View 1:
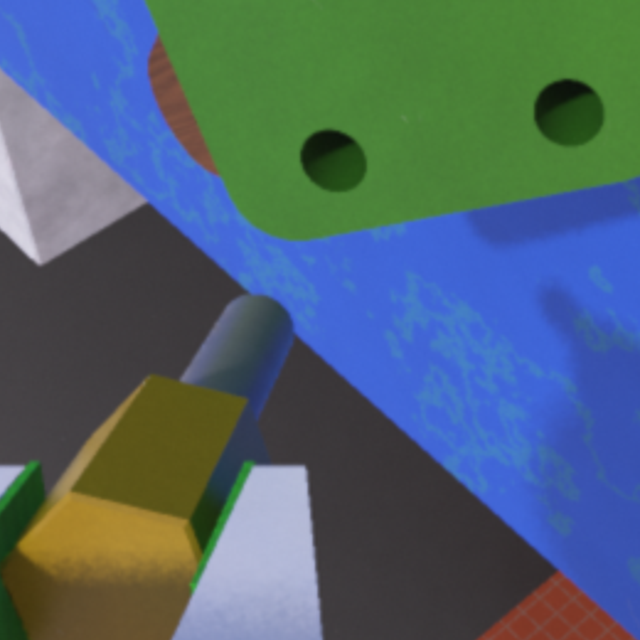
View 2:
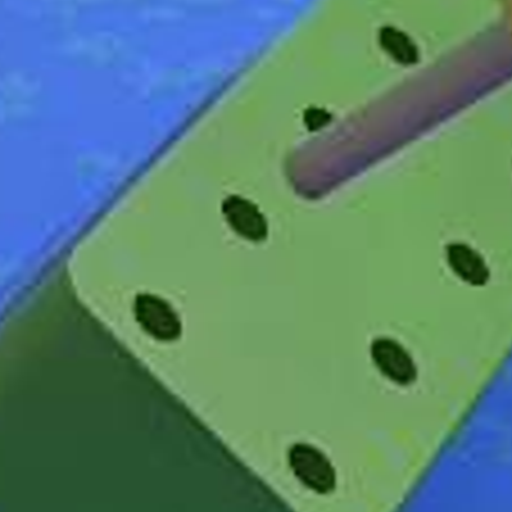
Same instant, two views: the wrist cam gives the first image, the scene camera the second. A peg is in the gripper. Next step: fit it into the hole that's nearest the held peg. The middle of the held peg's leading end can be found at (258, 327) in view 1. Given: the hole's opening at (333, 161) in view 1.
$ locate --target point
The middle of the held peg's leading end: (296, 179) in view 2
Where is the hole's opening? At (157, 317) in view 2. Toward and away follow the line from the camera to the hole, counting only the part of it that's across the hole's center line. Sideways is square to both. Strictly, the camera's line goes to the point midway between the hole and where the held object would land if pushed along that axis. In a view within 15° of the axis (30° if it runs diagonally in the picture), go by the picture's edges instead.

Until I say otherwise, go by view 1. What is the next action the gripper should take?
Tilt the peg's rear end 18° farther from the camera, pivoting on its tip. Shift the peg 1.2 mm left and 2.1 mm closer to the camera. Then slide it straight in.
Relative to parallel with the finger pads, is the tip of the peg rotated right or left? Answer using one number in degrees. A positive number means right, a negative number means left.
0
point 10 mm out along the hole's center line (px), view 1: (317, 192)
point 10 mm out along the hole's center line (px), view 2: (190, 285)
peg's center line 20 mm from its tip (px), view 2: (393, 118)
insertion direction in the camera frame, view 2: [-0.50, 0.60, 0.63]
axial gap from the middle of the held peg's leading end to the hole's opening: 42.9 mm
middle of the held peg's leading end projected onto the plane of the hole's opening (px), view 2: (149, 321)
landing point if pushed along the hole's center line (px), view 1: (335, 176)
